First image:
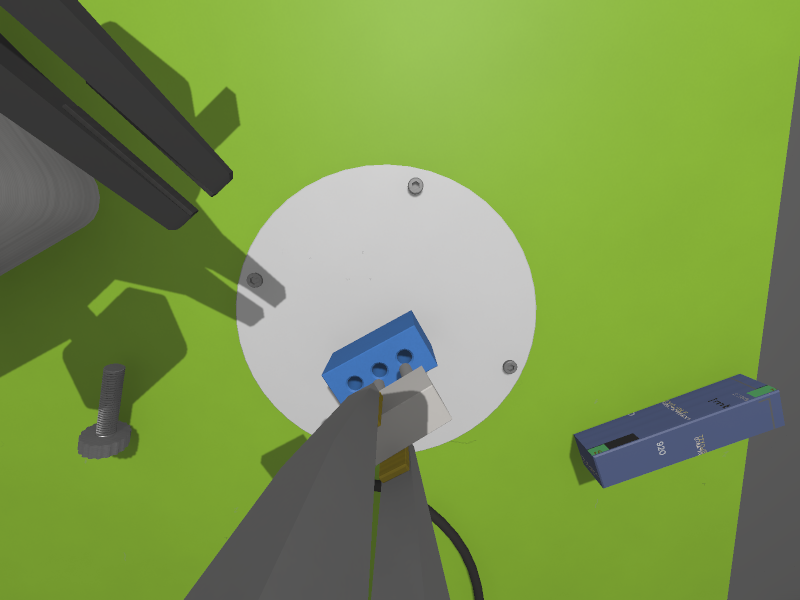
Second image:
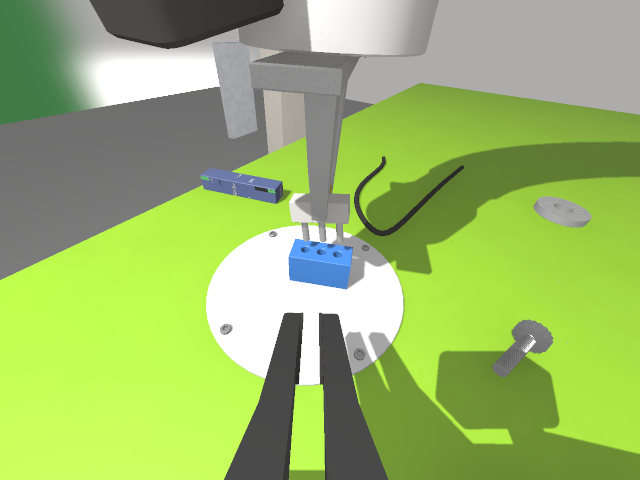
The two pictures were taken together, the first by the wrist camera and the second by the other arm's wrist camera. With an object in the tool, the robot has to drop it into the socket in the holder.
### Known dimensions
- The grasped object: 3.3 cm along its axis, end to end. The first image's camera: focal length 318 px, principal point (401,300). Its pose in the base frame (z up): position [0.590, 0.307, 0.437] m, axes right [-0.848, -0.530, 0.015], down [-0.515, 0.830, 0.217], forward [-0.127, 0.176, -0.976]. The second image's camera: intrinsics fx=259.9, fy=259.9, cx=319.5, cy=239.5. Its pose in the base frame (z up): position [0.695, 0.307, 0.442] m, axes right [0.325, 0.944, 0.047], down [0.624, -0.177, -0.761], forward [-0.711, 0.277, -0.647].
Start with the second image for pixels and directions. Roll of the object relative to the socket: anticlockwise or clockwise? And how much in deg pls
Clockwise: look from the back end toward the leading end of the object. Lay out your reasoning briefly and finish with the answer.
Across its leading end, its midline runs from (303,239) to (343,241)
Matched to the socket, that would run from (303,239) to (343,241)
So it's rolled about 0°
Answer: 0 degrees

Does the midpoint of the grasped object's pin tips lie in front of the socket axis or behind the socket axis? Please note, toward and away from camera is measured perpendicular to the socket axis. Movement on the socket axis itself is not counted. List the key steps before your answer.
The second image: leading end at (323,240), socket at (321,251)
The first image: leading end at (378,384), socket at (379,371)
Let g be the gap along the axis, d the offset away from the second image's camera, and s the offset to the right in the second image
s ≈ 0.5 mm
In the second image it looks 8.1 mm out along the axis: 0.73 g + 0.68 d = 8.1
In the first image it looks 0.2 mm across the axis (right is positive): 0.68 d - 0.73 s = 0.2
Solving: g = 10.3 mm, d = 0.8 mm
Answer: Behind

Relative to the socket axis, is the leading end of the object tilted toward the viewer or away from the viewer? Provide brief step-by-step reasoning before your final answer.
Leading end at (323,240)
10 mm back along its center line: (322,228)
If it were straight, that would be at (323,228)
The difference has a component of 0.5 px away from the viewer
At about 0.9 px/mm, that's 0.5 / 0.9 = 0.6 mm
Its back end leans asin(0.6 / 10) = 3° that way, so its leading end points toward the viewer
Answer: Toward

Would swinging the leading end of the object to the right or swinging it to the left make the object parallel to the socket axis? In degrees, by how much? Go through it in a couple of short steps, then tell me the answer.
Leading end at (323,240)
10 mm back along its center line: (322,228)
If it were straight, that would be at (323,228)
The difference has a component of 1.8 px to the left
At about 1.46 px/mm, that's 1.8 / 1.46 = 1.2 mm
Its back end leans asin(1.2 / 10) = 7° that way, so its leading end points to the right
Answer: Left, 7 degrees
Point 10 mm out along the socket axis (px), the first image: (378,382)
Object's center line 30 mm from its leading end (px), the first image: (386,429)
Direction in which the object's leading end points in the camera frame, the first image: [-0.15, -0.19, 0.97]
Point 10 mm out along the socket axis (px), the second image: (322,241)
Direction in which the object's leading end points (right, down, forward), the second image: [0.07, 0.80, 0.60]
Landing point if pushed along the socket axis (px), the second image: (322,250)
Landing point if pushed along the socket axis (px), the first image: (379,373)
